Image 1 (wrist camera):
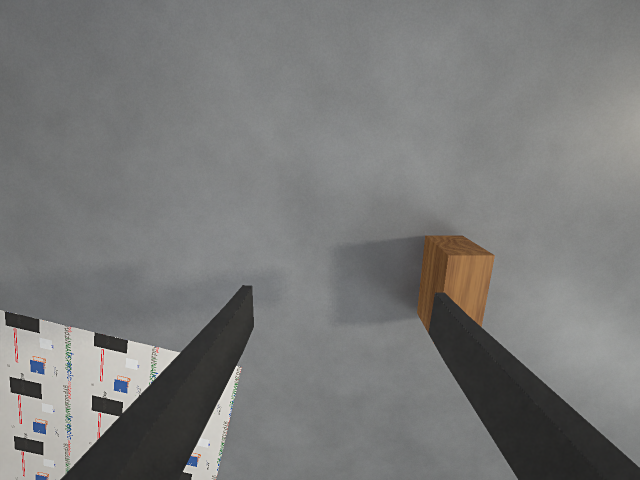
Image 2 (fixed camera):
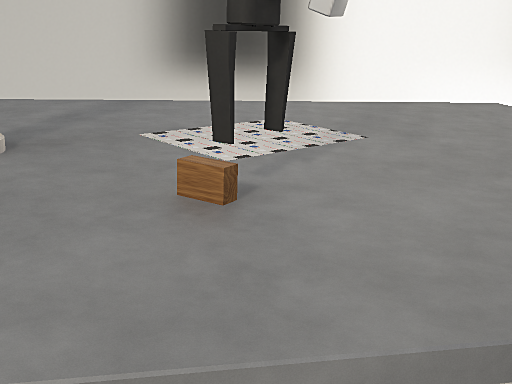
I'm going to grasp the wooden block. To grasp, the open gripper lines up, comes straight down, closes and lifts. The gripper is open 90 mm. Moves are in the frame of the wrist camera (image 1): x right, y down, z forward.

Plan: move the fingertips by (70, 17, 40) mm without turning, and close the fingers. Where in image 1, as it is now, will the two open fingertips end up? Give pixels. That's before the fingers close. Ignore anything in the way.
(376, 318) and (516, 323)

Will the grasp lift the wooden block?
Yes.

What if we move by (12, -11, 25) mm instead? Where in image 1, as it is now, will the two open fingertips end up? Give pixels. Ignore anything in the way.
(282, 278) and (434, 284)

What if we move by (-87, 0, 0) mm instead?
(80, 306) and (257, 313)
